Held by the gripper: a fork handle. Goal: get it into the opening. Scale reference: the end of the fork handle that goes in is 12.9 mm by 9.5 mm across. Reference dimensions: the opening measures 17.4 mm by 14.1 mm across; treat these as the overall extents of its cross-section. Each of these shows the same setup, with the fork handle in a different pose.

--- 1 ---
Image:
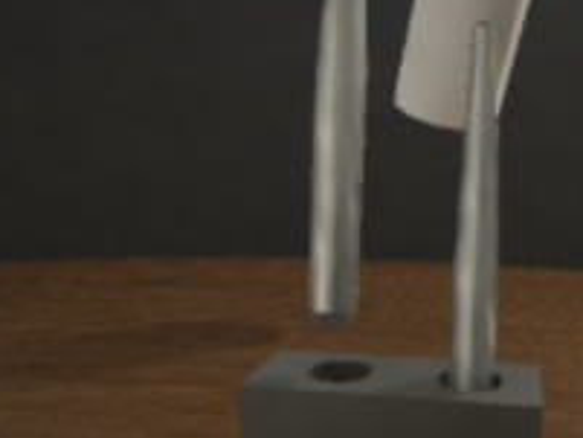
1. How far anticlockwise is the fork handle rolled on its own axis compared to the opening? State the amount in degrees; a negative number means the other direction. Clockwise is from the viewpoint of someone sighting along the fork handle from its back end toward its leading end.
-3.4
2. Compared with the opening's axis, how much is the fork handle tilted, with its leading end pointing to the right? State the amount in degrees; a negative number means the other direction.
-1.5
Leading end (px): (332, 326)
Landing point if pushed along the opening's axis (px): (332, 373)

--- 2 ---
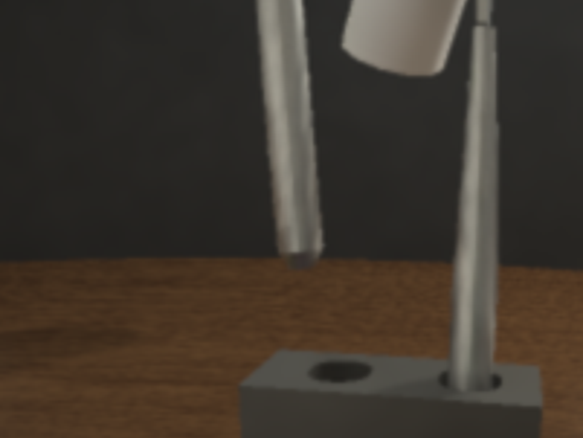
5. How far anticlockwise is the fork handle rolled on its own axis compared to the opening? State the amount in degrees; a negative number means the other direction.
12.8
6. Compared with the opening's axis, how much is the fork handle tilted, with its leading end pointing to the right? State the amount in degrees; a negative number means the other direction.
5.2
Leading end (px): (302, 266)
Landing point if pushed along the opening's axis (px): (303, 368)

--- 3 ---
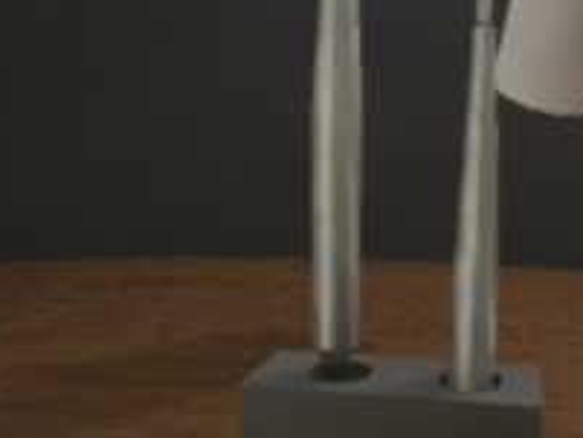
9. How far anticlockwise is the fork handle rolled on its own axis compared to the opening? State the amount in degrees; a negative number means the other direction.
0.0
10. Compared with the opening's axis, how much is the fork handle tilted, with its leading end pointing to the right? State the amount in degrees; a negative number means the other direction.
0.0
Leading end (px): (335, 359)
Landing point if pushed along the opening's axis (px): (335, 372)

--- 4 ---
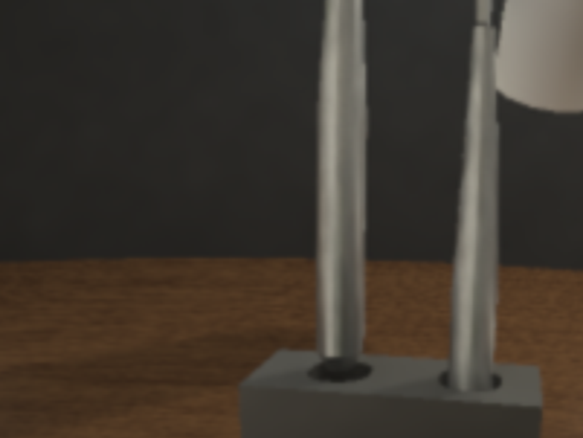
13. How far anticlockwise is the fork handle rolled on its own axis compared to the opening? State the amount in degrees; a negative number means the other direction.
0.0
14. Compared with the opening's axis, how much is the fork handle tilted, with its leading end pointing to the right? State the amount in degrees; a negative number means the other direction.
0.0
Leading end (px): (340, 366)
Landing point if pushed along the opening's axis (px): (340, 371)
